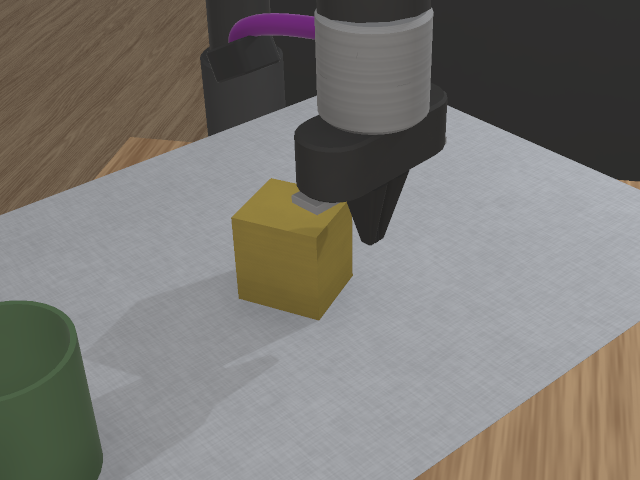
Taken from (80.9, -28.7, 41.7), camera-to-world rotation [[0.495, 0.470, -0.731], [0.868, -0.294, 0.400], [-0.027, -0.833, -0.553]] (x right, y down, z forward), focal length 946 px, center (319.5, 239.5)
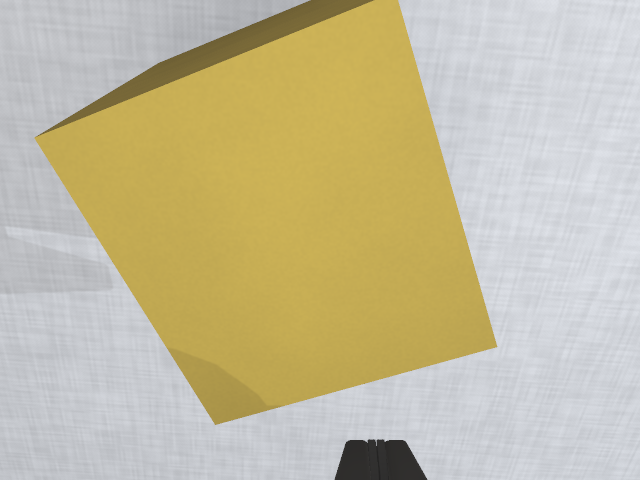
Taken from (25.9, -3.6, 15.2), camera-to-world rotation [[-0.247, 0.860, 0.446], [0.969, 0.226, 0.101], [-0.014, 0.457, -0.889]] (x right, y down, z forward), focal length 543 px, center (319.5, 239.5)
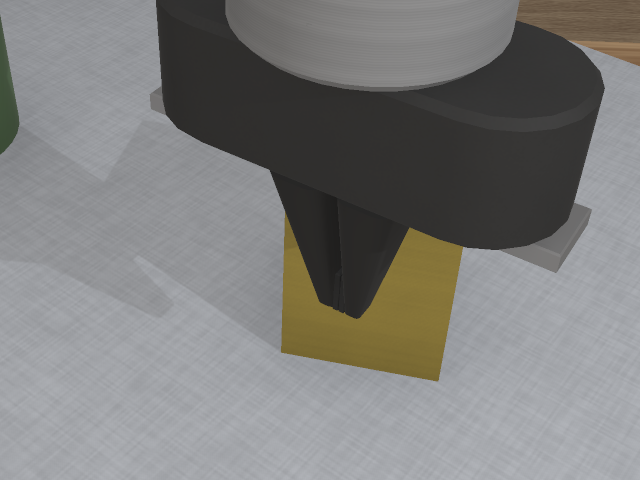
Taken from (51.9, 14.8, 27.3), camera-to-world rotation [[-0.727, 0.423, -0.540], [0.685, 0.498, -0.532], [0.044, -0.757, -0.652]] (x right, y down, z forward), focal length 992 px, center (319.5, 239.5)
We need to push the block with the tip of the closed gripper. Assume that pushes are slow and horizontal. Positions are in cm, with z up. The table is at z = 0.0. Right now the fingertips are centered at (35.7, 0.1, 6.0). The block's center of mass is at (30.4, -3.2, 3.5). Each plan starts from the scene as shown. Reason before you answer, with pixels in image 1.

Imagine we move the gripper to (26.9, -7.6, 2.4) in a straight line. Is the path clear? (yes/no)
Path of the gripper's tip: (372, 240) to (220, 254)
Height above the table: 6.0 cm to 2.4 cm
After 2.1 cm, a finger hits the block at (327, 224).
Answer: no

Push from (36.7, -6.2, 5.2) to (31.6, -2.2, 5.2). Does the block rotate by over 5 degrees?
Center of mass: (294, 247)
Path: (298, 286) to (313, 231)
Looking along the push, its line passes 1.5 cm right of the center of mass.
Pushing on the right turns it counterclockwise.
Answer: Yes.

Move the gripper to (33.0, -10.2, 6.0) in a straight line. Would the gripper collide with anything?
Path of the gripper's tip: (372, 240) to (217, 266)
Height above the table: 6.0 cm to 6.0 cm
After 2.8 cm, a finger hits the block at (317, 235).
Answer: Yes.
